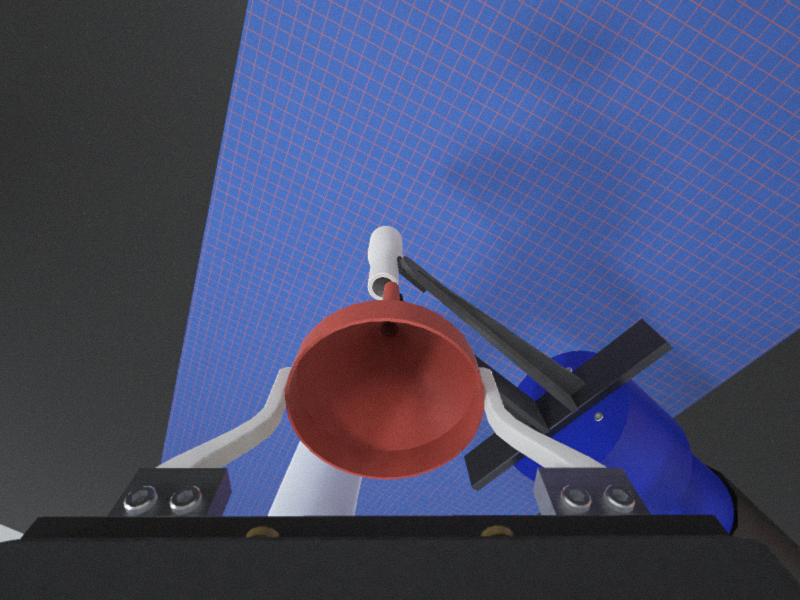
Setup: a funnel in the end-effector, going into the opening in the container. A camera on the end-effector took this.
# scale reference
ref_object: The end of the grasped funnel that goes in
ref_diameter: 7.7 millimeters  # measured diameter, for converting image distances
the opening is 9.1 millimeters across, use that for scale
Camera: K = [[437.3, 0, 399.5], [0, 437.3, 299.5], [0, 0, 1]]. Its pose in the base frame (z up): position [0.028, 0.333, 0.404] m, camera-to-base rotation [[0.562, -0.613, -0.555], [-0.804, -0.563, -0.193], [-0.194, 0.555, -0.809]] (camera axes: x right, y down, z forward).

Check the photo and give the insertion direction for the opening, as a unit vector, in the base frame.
[-0.25, 0.07, -0.97]
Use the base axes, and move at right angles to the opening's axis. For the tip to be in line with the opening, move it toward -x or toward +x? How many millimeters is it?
2.0 mm -x
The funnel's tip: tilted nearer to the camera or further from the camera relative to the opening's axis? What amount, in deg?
0.1 degrees further
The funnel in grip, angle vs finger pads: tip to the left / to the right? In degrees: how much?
1.2 degrees right
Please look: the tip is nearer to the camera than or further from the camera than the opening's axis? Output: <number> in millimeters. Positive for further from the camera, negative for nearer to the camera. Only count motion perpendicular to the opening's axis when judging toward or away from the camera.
-0.3
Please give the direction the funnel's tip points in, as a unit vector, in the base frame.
[-0.24, 0.06, -0.97]
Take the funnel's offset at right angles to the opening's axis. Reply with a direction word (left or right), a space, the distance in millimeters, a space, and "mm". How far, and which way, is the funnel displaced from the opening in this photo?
right 3.6 mm
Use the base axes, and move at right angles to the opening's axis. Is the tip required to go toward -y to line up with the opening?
no
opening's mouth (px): [383, 287]
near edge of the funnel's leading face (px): [392, 281]
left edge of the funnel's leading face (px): [384, 287]
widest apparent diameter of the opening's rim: 22 px
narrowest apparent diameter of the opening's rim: 20 px
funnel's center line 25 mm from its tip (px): [390, 316]
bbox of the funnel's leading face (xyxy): [384, 281, 399, 295]
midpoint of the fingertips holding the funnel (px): [386, 372]
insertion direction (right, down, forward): [-0.01, -0.42, 0.91]
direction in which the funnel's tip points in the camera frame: [0.01, -0.42, 0.91]
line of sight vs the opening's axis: 23.5 degrees
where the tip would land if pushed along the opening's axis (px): [391, 287]
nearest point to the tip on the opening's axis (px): [383, 288]
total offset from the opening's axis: 3.6 mm
